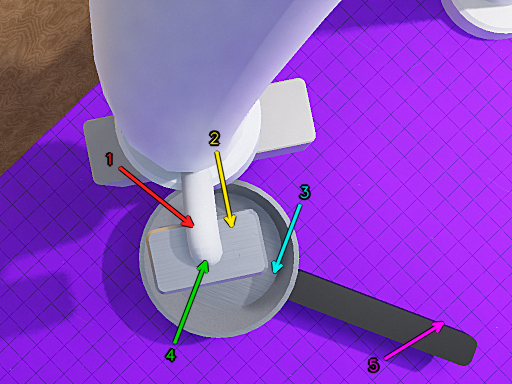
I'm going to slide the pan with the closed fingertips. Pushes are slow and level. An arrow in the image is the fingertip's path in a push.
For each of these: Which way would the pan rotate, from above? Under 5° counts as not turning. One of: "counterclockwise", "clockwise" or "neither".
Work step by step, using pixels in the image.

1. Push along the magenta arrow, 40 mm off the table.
Center of mass: [237, 259]
Path: [385, 358] to [442, 323]
Looking along the push, its line passes 113 mm right of the center of mass.
Pushing on the right turns it counterclockwise.
Answer: counterclockwise
